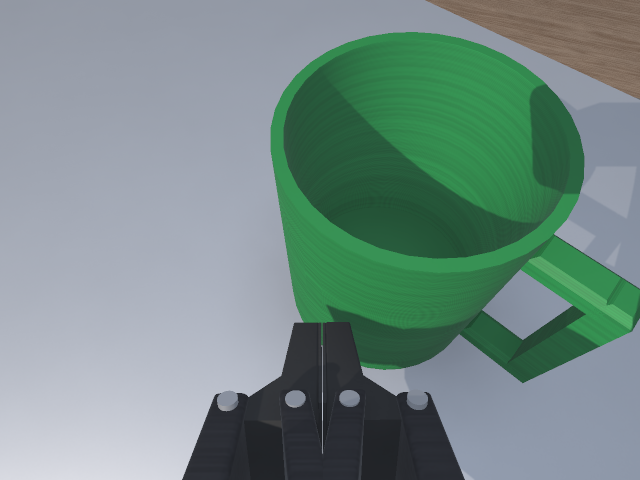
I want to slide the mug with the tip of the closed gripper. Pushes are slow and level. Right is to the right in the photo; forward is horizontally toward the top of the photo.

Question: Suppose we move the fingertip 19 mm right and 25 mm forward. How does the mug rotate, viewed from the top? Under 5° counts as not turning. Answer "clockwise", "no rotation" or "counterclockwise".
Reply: no rotation

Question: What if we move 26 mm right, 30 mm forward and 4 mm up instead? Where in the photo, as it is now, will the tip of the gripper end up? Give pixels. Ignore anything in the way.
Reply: (402, 255)

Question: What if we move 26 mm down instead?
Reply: (322, 369)

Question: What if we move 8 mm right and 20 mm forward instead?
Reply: (346, 287)
